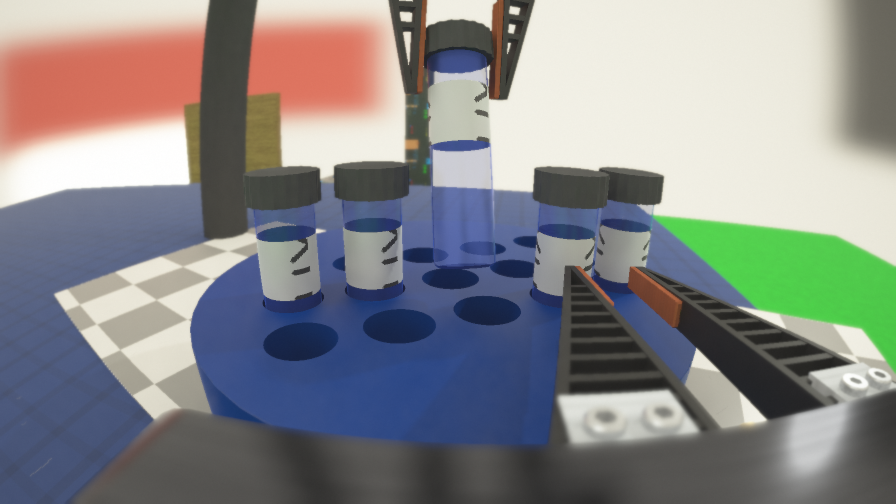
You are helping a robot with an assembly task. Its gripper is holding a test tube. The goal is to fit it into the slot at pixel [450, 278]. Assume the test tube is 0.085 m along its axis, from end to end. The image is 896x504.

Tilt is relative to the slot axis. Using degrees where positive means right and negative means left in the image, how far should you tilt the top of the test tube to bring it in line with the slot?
4°

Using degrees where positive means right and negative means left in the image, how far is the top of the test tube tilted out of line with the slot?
-4°

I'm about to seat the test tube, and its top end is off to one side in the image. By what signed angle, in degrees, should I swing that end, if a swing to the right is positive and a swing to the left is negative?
4°

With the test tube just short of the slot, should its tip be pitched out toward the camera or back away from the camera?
Back away from the camera

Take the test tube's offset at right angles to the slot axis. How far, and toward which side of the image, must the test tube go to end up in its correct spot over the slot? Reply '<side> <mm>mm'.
left 5.3mm

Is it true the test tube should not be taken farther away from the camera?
No

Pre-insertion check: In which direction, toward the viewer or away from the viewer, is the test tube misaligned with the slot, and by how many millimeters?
Toward the viewer, 21.8 mm

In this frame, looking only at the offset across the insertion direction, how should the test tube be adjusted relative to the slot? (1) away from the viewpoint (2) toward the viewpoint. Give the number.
1
